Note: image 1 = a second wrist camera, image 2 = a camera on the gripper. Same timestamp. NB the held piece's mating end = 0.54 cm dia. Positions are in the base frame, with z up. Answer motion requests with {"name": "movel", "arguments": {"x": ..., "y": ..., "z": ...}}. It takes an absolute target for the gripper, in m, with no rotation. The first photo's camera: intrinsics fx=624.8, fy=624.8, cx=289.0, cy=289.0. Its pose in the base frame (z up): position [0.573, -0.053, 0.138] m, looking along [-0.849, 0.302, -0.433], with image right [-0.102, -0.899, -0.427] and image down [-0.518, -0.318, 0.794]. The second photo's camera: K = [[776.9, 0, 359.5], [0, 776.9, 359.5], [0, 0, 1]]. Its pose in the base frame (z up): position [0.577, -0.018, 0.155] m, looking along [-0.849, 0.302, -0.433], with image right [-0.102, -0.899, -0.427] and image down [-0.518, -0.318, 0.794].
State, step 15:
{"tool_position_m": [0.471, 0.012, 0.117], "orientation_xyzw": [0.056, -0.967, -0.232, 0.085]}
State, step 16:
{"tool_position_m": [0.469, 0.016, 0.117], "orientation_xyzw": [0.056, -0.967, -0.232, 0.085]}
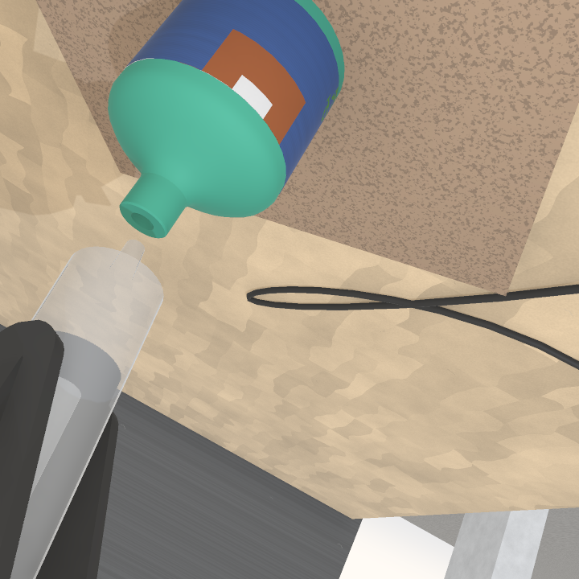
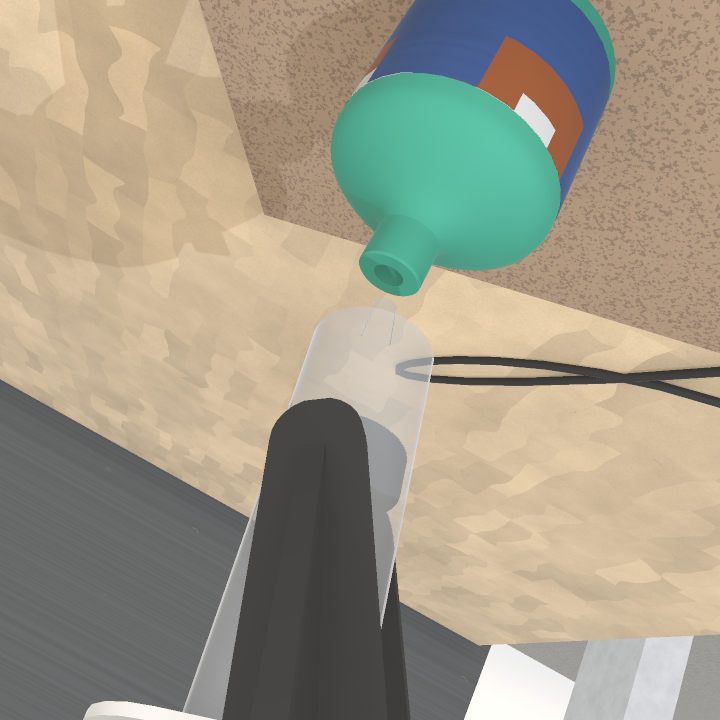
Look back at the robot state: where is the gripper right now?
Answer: [0.469, 0.016, 0.117]

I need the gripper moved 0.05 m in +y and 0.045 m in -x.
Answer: {"name": "movel", "arguments": {"x": 0.424, "y": 0.066, "z": 0.117}}
